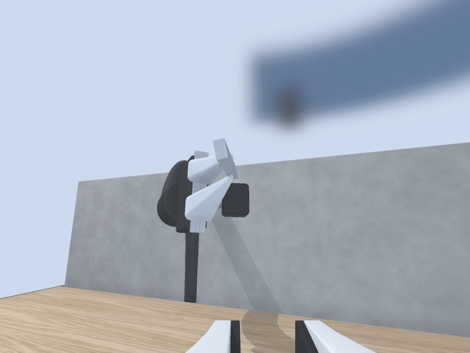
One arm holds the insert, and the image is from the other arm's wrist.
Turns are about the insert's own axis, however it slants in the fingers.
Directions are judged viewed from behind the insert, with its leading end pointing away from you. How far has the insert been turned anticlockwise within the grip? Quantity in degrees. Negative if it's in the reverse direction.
-12
